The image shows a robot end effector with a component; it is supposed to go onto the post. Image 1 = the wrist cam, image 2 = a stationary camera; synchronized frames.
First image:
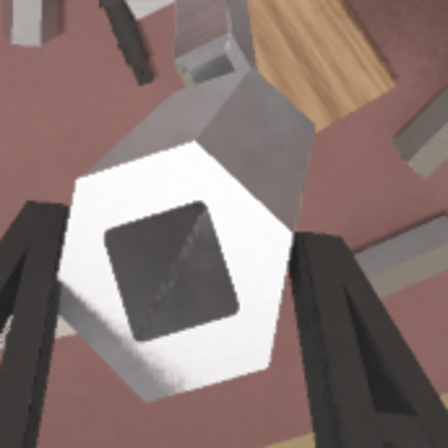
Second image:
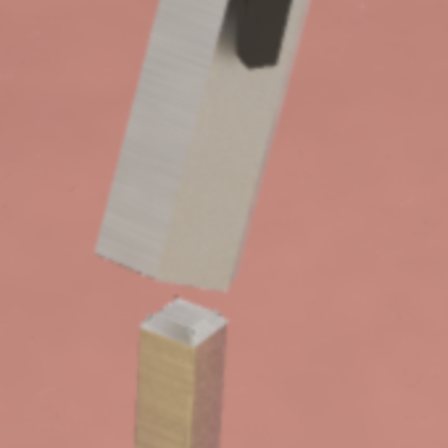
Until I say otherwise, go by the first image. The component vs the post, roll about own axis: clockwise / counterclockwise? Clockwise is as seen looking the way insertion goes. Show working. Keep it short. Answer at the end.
Across its leading end, its midline runs from (213, 78) to (260, 221)
Matched to the post, that would run from (204, 82) to (270, 217)
So it's rolled about 8° clockwise
Final answer: Clockwise

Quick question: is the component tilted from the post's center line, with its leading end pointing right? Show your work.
Leading end at (236, 149)
30 mm back along its center line: (203, 210)
If it were straight, that would be at (251, 304)
The difference has a component of 40.0 px left
At about 9.56 px/mm, that's 40.0 / 9.56 = 4.2 mm
Its rear end leans asin(4.2 / 30) = 8° that way, so its leading end points right
Final answer: Yes

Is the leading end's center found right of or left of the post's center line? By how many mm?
Right, 1.9 mm

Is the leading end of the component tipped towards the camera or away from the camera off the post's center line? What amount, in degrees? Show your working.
Leading end at (236, 149)
30 mm back along its center line: (203, 210)
If it were straight, that would be at (251, 304)
The difference has a component of 85.1 px towards the camera
At about 8.42 px/mm, that's 85.1 / 8.42 = 10.1 mm
Its rear end leans asin(10.1 / 30) = 20° that way, so its leading end points away from the camera
Final answer: Away, 20 degrees

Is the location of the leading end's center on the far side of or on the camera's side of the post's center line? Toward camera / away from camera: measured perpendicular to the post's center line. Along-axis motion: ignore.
Far side

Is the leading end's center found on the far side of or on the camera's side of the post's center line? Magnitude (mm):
Far side, 5.0 mm

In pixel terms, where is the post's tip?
(216, 79)

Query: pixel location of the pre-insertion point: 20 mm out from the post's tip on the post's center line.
(222, 157)

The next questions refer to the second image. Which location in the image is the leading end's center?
(165, 266)

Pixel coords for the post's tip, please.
(184, 313)

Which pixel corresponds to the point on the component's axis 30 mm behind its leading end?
(218, 65)

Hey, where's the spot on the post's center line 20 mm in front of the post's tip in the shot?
(190, 192)

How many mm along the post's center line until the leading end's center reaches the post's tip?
10.1 mm

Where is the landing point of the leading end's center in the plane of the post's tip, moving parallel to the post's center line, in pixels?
(162, 327)

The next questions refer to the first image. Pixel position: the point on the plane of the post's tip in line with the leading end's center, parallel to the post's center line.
(233, 110)

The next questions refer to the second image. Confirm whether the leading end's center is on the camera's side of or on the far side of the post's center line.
Camera's side

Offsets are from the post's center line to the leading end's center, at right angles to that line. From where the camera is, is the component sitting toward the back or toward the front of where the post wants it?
front
